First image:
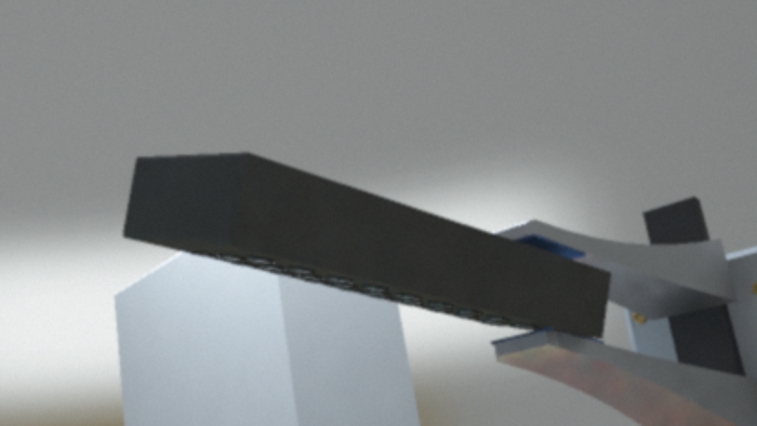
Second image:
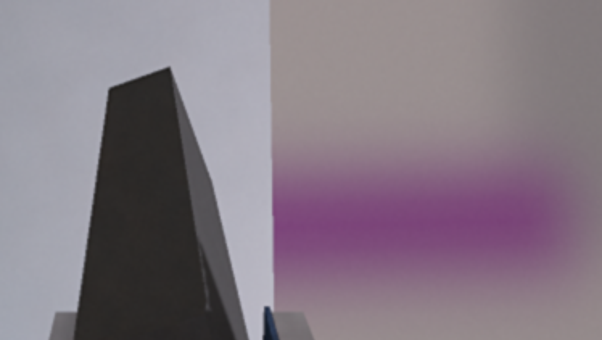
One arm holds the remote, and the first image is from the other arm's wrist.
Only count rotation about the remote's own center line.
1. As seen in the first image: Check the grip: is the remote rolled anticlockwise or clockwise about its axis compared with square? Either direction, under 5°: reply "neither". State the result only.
Clockwise
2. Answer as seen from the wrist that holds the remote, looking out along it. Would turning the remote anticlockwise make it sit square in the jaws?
No
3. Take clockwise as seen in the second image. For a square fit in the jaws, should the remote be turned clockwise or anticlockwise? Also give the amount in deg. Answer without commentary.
Clockwise, 19.9°
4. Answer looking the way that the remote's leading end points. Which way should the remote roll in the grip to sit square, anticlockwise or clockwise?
Clockwise
